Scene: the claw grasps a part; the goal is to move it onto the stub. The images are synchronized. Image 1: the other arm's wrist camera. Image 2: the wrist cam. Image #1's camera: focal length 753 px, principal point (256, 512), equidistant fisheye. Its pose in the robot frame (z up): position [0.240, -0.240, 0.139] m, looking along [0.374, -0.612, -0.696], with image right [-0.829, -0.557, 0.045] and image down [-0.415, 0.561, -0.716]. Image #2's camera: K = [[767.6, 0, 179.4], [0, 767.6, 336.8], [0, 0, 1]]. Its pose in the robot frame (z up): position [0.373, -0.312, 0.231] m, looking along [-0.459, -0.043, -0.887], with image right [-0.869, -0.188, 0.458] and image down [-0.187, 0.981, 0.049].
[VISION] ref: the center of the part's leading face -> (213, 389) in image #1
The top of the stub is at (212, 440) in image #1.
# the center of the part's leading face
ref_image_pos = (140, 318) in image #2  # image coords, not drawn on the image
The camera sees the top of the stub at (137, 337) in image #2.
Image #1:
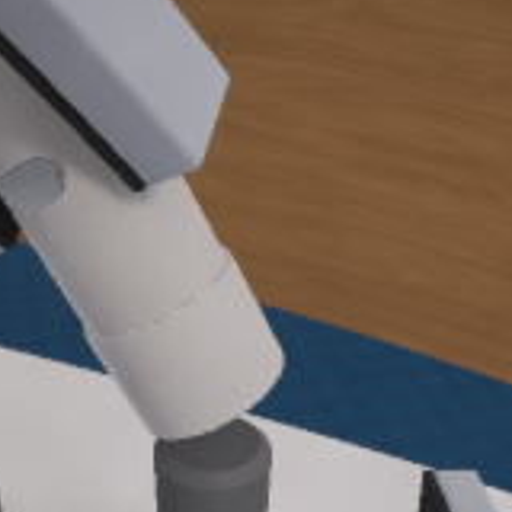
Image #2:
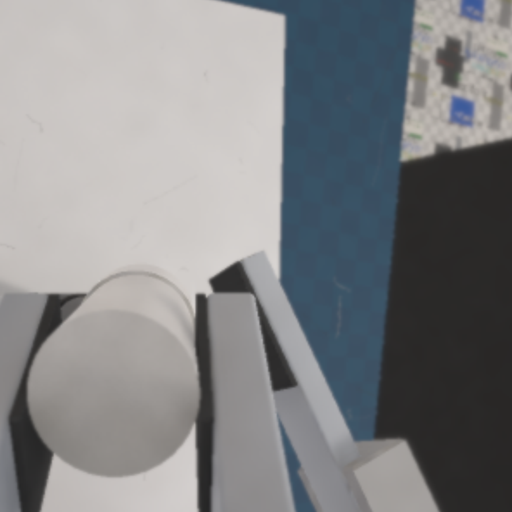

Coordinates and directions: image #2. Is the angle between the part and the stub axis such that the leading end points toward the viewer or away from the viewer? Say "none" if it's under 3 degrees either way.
Away
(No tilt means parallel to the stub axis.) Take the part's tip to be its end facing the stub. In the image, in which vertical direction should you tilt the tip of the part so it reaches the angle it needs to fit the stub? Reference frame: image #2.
Down
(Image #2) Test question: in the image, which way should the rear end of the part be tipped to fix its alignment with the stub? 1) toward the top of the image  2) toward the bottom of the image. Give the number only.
1
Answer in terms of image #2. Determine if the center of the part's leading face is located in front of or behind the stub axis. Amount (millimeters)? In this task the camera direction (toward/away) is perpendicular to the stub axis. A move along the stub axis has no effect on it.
3 mm in front
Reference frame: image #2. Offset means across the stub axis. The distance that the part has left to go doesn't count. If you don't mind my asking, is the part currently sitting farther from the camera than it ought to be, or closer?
closer
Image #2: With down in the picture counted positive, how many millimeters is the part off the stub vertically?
-5 mm
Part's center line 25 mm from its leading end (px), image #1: (137, 260)
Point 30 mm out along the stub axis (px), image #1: (214, 274)
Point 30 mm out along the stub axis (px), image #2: (196, 344)
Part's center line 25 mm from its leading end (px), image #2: (134, 336)
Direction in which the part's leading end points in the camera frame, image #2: [0.00, -0.17, 0.99]
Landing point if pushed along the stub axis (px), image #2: (129, 317)
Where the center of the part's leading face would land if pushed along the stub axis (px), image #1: (212, 421)
